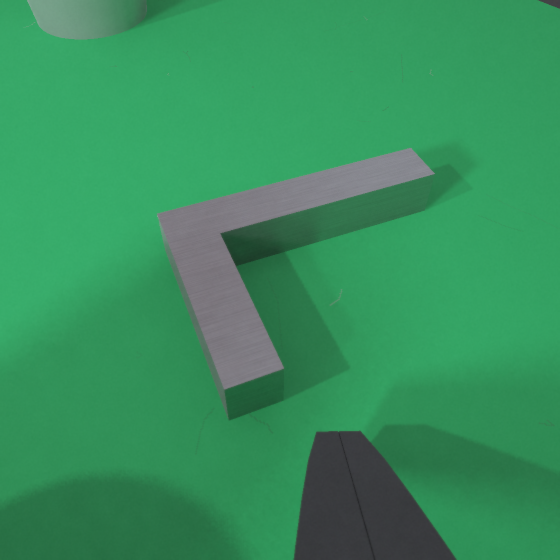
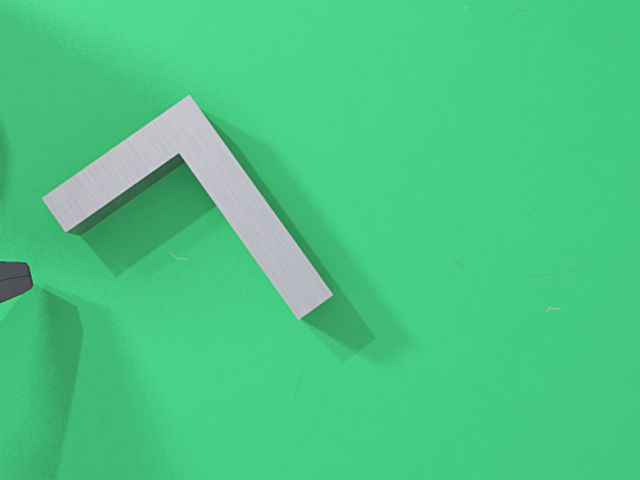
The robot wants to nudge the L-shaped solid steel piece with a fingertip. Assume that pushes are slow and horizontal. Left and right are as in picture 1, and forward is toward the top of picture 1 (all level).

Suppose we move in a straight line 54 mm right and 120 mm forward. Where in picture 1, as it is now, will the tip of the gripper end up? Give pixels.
(454, 160)

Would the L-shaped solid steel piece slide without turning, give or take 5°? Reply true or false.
true

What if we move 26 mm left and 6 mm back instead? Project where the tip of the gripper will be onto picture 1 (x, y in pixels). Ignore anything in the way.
(232, 478)

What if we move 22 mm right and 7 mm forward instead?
(420, 430)
